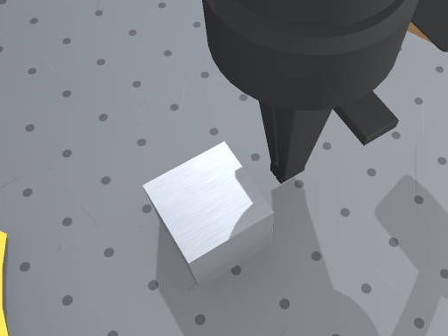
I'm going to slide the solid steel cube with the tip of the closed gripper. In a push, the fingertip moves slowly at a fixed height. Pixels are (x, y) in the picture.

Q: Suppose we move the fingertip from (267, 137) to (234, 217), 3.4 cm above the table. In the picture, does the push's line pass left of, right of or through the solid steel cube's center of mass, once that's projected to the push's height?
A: Right of it

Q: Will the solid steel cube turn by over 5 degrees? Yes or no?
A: Yes
